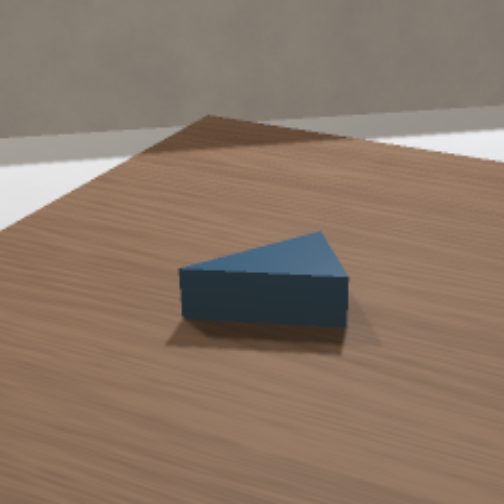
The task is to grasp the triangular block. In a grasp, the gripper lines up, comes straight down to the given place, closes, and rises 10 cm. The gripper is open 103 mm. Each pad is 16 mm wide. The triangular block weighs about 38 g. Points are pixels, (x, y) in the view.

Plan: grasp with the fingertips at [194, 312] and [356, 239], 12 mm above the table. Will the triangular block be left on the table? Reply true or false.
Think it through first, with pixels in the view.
Way in: clear.
The fingers overlap it by 13 mm from their tips.
Width at the pads: 60 mm
Once gripped, the pads press on it about 10° from head-on.
Weight: about 38 g
Center of mass: [283, 283], 8 mm horizontally from the middle of where it's gripped
The pads can hold that.
Answer: false
